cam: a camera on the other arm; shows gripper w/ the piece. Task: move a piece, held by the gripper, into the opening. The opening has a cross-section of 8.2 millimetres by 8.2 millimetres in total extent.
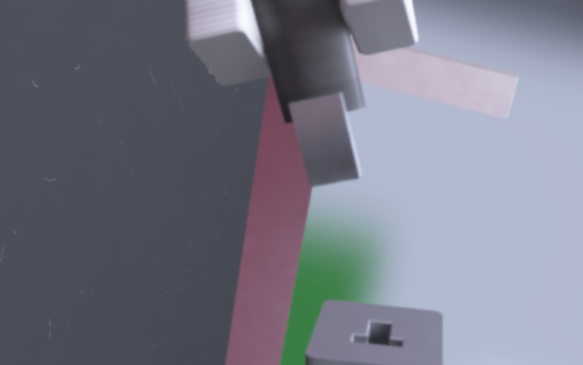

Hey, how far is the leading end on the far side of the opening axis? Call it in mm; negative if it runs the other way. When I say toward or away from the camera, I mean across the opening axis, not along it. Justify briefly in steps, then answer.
Leading end at (340, 176), opening at (378, 332)
Gap along the axis ≈ 26.4 mm
Pushed straight in, it lands at (329, 329)
Its miss has a component of 0.2 px nearer to the camera
Scale that way ≈ 2.76 px/mm
Offset = 0.2 / 2.76 = 0.1 mm
So: -0.1
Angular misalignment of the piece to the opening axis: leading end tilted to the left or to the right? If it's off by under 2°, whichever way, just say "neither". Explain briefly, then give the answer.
Leading end at (340, 176)
20 mm back along its center line: (308, 47)
If it were straight, that would be at (349, 45)
The difference has a component of 41.3 px to the left
At about 6.84 px/mm, that's 41.3 / 6.84 = 6.0 mm
Its rear end leans asin(6.0 / 20) = 17° that way, so its leading end points to the right
So: right
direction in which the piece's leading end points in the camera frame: [0.21, 0.94, 0.29]
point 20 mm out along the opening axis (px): (389, 219)
